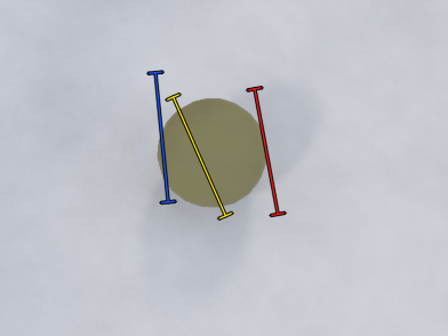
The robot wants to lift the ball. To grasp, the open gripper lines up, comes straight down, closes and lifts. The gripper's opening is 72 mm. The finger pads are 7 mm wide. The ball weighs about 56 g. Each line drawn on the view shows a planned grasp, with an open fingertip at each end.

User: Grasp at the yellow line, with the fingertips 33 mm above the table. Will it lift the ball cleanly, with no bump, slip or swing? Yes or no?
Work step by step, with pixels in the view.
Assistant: Open fingertips: [173, 97] and [225, 215]
Way in: clear.
The fingers overlap it by 23 mm from their tips.
Width at the pads: 53 mm
Once gripped, the pads press on it about 15° from head-on.
Weight: about 56 g
Center of mass: [211, 153], 8 mm horizontally from the middle of where it's gripped
The pads can hold that.
Answer: Yes
